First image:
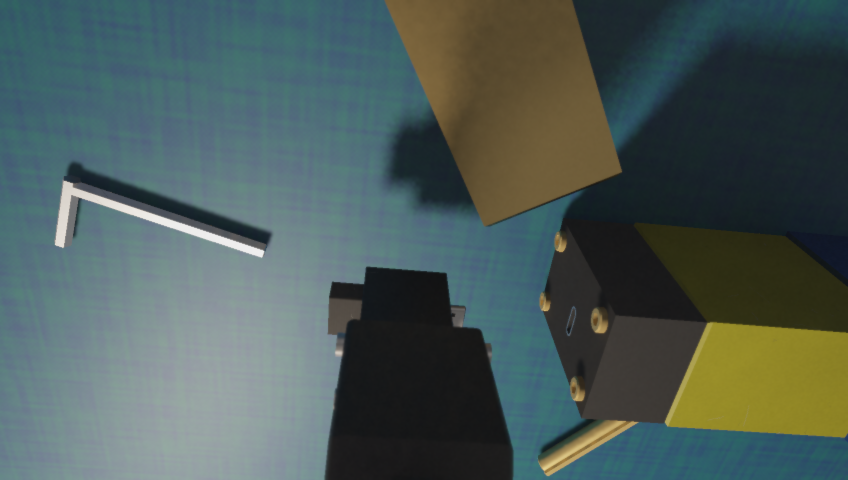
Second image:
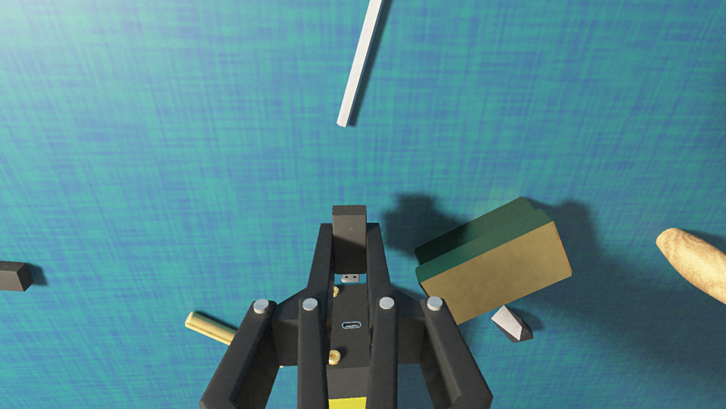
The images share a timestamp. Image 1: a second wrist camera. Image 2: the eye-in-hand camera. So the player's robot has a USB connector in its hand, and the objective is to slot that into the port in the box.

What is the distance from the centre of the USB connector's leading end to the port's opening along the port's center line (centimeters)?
3.2 cm

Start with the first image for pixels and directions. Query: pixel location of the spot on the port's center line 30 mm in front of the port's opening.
(470, 313)

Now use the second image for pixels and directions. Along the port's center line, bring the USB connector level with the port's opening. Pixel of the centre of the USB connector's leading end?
(351, 328)

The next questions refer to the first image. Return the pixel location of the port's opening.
(571, 321)

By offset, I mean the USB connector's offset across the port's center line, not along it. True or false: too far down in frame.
True

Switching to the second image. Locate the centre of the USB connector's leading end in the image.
(350, 280)

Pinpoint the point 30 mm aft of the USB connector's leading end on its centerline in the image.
(349, 226)

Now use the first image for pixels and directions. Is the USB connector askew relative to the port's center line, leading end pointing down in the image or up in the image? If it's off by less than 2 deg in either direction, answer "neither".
neither

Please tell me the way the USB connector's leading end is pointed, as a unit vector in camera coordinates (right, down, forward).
[0.99, 0.09, 0.08]

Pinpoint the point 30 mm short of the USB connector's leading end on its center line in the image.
(358, 310)

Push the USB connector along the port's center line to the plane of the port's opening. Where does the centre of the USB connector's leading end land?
(573, 326)

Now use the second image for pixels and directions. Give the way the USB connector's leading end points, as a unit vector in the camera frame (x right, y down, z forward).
[-0.01, 0.85, 0.52]

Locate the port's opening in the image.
(351, 325)

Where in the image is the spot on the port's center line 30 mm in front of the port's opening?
(350, 280)

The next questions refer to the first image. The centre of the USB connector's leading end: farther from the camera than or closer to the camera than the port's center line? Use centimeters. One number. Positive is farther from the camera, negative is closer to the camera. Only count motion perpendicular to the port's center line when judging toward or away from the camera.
-0.2

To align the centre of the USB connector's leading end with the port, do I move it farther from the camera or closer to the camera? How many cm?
farther, 0.2 cm

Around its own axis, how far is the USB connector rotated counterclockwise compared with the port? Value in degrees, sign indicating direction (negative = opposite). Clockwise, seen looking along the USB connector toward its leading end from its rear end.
-3

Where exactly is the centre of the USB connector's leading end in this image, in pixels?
(463, 318)

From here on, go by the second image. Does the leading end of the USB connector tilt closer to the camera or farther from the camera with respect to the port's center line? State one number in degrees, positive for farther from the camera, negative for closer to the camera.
0

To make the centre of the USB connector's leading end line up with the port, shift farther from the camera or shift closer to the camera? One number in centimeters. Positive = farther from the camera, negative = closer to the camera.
0.2

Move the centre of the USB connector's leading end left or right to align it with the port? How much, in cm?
0.0 cm

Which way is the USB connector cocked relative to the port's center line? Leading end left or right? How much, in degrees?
0 deg
